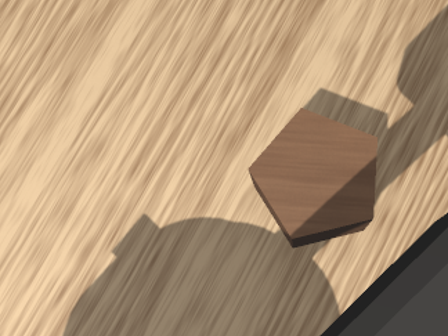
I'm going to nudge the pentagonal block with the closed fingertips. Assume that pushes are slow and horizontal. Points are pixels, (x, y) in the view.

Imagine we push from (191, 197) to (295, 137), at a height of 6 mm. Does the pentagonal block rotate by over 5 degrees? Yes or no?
Yes
